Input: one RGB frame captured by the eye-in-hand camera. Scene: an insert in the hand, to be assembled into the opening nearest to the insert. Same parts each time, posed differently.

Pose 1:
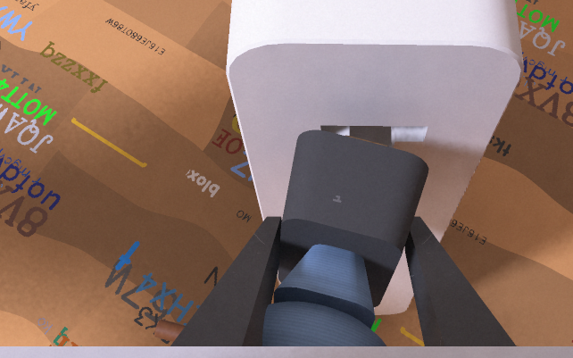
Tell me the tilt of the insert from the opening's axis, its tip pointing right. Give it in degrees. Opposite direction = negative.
+13
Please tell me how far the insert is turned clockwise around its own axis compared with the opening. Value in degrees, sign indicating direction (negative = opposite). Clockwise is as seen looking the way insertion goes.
+4
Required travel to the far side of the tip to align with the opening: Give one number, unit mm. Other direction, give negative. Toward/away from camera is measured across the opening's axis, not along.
+2.1
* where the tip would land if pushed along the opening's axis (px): (364, 143)
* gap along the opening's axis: 1.4 mm

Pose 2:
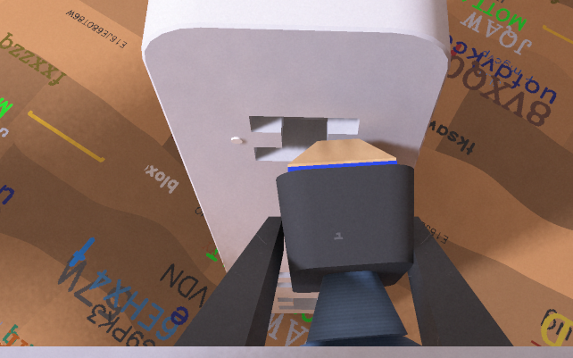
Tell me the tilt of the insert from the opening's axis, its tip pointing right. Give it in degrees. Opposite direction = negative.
-5
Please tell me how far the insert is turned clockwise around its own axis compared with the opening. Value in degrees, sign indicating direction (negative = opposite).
0
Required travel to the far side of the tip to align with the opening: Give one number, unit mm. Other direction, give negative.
+1.7
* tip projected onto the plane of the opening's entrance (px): (337, 137)
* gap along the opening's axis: 1.8 mm

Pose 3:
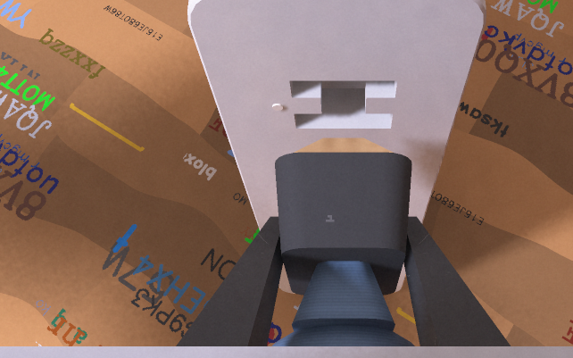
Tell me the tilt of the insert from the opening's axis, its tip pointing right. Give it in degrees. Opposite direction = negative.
0
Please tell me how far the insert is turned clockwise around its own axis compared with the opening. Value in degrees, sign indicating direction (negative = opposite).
0
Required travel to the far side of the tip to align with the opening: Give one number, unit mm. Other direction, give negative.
0.0
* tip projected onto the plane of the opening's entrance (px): (343, 106)
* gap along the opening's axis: 8.3 mm

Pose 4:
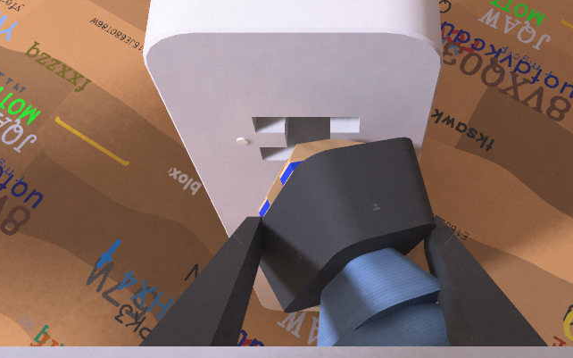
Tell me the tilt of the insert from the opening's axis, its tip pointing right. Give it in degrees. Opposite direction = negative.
-22
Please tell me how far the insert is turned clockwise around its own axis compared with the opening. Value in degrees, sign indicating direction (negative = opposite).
+23
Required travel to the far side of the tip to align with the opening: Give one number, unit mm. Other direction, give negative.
+2.5
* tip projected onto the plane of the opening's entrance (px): (308, 134)
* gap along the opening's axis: 3.5 mm

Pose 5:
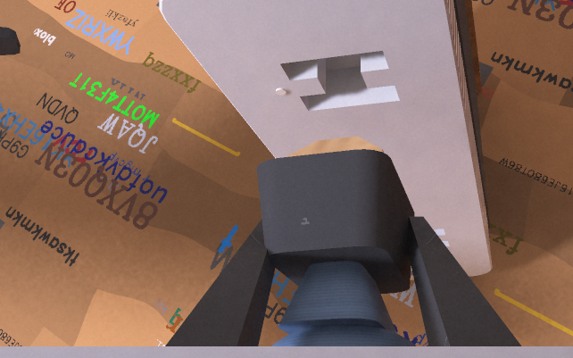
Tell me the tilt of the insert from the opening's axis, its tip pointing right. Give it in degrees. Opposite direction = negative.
-1
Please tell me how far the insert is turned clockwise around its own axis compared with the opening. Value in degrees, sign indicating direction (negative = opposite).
0
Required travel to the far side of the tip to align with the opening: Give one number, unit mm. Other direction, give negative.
0.0
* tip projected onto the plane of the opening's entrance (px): (341, 83)
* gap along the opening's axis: 13.1 mm
